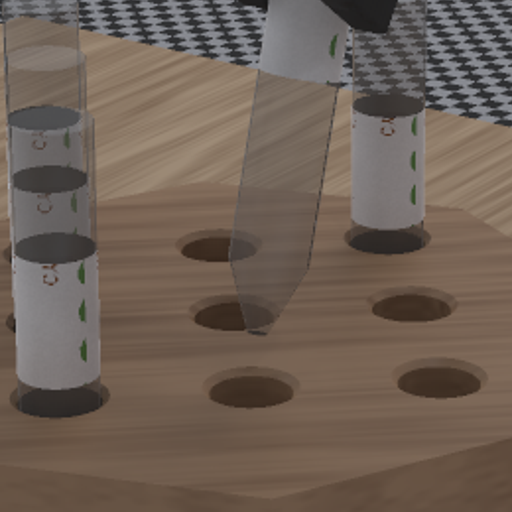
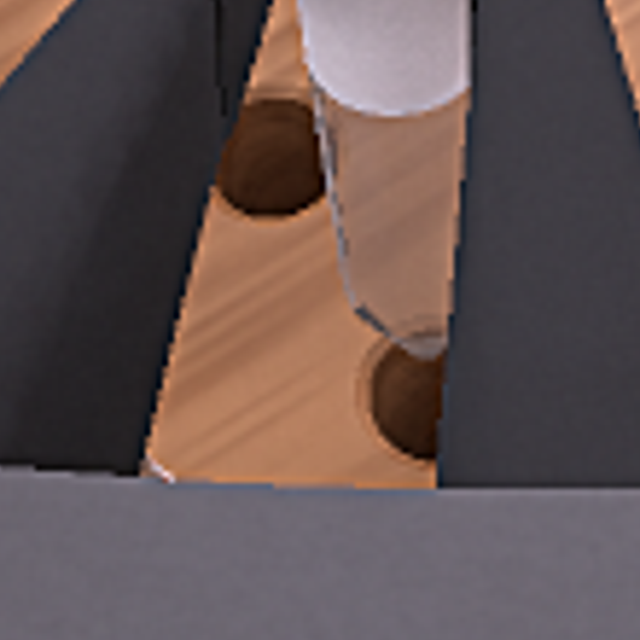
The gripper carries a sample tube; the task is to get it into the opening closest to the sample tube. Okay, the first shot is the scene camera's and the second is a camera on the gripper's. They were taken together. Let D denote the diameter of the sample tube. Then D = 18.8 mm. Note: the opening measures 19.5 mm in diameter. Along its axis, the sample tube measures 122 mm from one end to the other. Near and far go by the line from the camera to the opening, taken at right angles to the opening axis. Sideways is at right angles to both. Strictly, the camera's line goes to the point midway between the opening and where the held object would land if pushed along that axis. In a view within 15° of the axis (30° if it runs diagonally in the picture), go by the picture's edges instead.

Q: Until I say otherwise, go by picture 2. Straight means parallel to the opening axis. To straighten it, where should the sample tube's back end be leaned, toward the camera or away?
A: It should be leaned toward the camera.

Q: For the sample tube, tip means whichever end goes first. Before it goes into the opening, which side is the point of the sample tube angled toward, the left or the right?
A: It's angled toward the left.

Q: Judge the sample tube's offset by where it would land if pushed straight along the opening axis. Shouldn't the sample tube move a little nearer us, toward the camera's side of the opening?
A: Yes
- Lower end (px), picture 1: [257, 333]
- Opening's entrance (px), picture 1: [251, 387]
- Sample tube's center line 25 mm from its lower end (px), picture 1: [274, 227]
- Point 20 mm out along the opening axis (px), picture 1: [250, 307]
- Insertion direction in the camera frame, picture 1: [-0.02, 0.94, 0.34]
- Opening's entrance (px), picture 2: [437, 391]
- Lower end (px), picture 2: [426, 343]
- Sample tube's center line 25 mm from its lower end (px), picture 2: [415, 238]
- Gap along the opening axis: 12.2 mm
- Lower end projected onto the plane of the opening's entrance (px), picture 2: [436, 368]
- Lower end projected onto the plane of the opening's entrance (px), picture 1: [257, 381]
